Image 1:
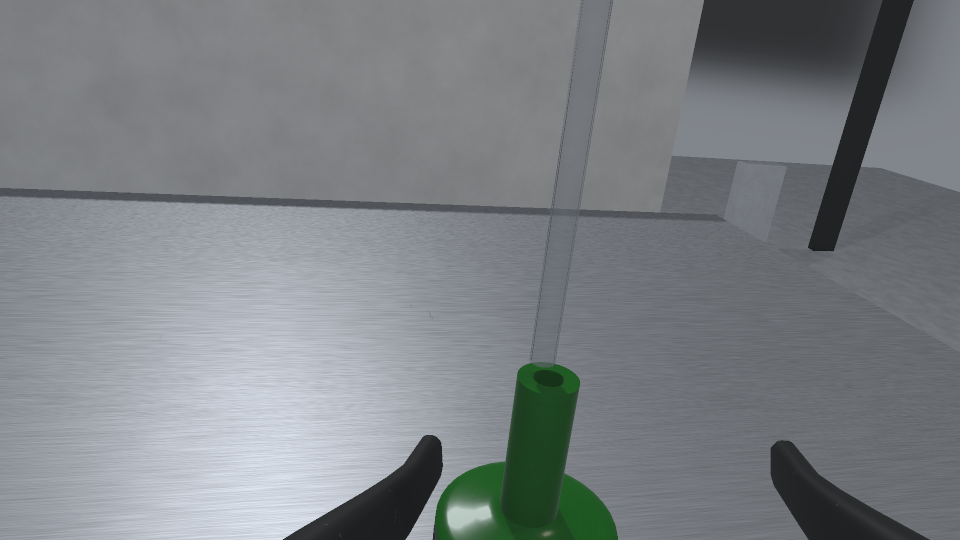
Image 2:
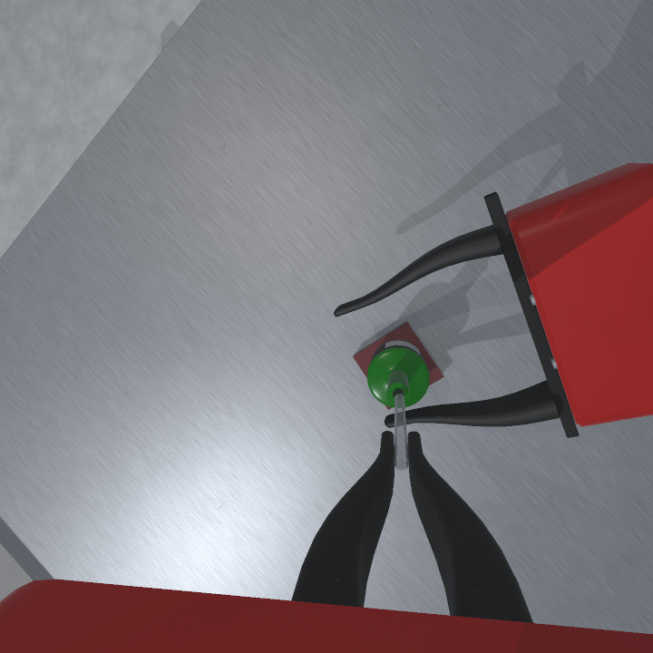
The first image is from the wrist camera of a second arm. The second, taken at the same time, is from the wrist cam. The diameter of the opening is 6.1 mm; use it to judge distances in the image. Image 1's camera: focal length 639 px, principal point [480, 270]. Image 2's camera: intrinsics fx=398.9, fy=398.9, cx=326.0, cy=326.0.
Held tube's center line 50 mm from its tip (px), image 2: [400, 433]
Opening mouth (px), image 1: [548, 378]
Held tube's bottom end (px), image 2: [399, 398]
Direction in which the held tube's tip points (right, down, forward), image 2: [0.17, -0.11, 0.98]
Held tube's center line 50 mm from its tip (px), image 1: [583, 89]
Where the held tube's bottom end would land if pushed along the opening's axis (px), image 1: [540, 376]
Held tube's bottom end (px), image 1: [542, 360]

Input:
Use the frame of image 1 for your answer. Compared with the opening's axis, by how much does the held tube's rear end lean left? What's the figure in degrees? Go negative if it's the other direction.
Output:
0
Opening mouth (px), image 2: [398, 393]
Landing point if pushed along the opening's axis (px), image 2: [399, 396]
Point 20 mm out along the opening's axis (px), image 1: [563, 281]
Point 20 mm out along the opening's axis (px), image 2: [398, 404]
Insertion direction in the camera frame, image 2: [0.17, -0.11, 0.98]
